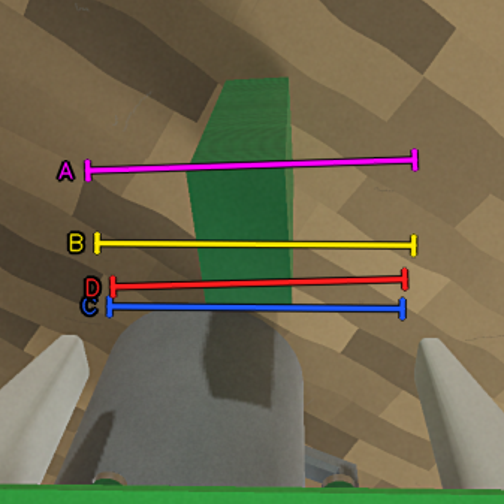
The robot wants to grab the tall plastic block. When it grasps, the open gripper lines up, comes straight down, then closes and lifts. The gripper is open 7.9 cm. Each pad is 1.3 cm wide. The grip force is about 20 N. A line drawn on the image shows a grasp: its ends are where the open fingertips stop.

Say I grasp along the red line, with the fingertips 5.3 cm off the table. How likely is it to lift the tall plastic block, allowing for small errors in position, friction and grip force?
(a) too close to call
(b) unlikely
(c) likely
b
